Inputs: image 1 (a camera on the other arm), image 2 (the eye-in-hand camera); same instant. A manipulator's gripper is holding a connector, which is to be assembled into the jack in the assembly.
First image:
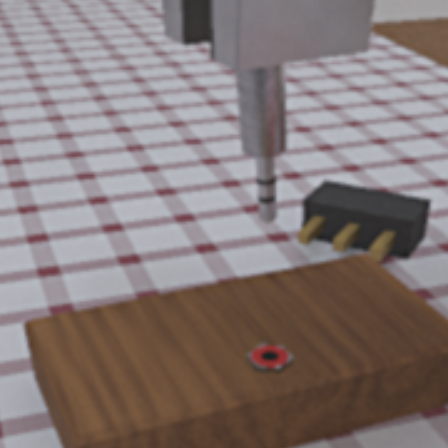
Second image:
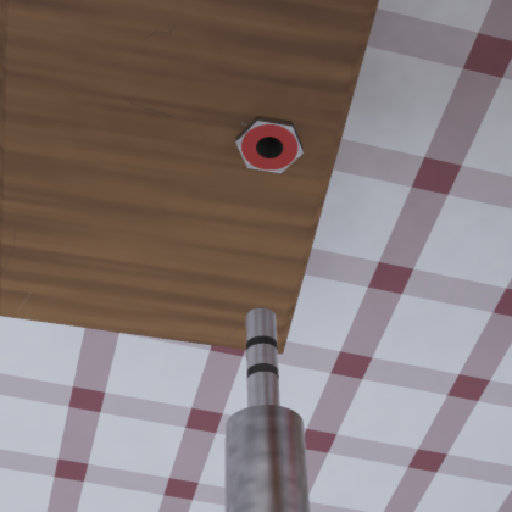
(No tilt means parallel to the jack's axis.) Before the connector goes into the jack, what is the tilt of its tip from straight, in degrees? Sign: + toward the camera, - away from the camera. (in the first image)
-7°
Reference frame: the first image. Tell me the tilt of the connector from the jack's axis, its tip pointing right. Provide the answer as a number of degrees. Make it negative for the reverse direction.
4
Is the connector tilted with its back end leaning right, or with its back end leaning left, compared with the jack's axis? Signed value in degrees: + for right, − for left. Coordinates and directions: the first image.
-4
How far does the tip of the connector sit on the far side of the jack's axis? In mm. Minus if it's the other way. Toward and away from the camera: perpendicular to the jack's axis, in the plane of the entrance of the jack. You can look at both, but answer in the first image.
0
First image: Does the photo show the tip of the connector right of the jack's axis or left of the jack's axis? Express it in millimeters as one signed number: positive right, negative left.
-1
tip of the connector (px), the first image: (268, 219)
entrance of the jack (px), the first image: (270, 356)
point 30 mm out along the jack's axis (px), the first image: (273, 223)
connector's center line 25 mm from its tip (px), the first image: (260, 82)
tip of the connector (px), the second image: (260, 313)
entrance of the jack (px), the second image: (269, 147)
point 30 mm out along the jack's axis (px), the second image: (262, 300)
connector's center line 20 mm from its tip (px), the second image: (266, 482)
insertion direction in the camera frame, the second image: [0.02, -0.53, 0.85]
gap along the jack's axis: 31 mm
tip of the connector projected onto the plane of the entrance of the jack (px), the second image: (268, 153)
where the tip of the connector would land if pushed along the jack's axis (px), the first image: (265, 357)
